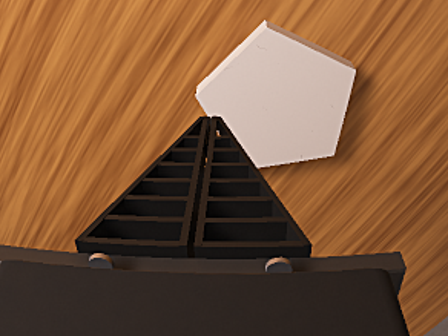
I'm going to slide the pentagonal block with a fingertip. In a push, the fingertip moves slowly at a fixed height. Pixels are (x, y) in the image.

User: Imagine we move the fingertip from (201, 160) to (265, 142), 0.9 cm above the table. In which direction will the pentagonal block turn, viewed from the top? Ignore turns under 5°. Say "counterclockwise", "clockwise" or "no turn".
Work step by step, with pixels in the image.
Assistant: In the image, it goes mostly right.
The center of mass is at (278, 101).
The push's line passes below the center of mass.
Pushing right, below the center of mass, turns it counterclockwise.
Answer: counterclockwise
